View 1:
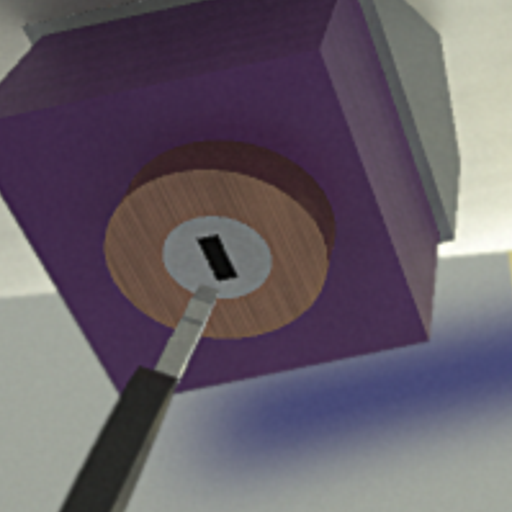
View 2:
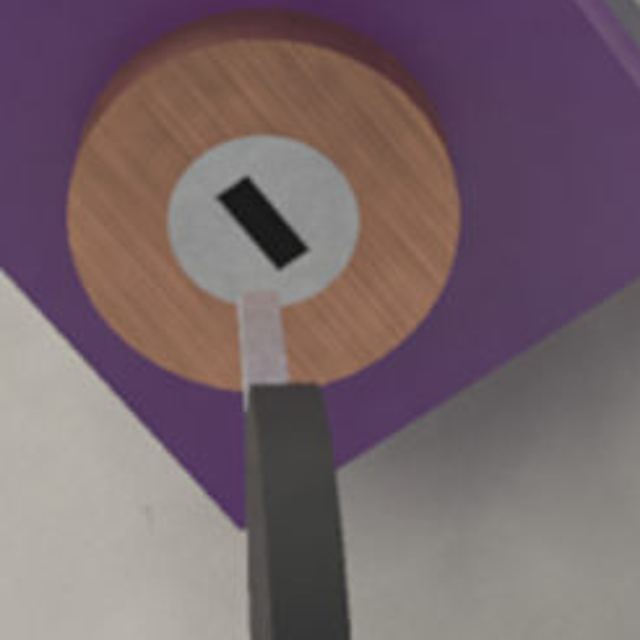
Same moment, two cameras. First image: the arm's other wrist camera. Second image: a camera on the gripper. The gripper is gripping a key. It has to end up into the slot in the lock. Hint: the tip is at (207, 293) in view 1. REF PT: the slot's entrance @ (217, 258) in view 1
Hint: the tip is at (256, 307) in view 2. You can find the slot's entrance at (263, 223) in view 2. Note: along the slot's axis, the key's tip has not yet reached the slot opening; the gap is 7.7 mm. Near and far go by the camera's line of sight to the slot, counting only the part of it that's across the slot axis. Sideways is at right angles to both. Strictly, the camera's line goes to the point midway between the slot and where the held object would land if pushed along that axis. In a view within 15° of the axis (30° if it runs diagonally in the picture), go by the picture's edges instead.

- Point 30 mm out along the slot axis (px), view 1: (127, 487)
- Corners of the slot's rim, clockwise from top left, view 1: (195, 238), (218, 233), (238, 277), (217, 282)
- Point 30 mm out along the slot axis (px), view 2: (258, 476)
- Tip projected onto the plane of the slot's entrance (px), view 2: (257, 252)
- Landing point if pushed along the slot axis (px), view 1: (226, 246)

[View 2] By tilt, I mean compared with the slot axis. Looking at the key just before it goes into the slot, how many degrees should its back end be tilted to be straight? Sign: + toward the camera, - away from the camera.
+5°

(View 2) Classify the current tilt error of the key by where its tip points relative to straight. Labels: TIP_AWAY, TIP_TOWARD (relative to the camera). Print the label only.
TIP_TOWARD

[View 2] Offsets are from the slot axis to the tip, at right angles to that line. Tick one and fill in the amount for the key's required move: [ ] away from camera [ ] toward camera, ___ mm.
Toward camera, 2 mm

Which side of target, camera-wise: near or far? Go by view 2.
Far.

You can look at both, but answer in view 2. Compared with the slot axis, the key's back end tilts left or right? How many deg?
4 deg right

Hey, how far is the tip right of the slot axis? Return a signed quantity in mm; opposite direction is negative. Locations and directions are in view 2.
0

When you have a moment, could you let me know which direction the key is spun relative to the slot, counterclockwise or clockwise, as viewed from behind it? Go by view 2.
Clockwise

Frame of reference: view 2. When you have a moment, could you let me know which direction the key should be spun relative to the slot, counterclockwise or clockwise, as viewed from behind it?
Counterclockwise
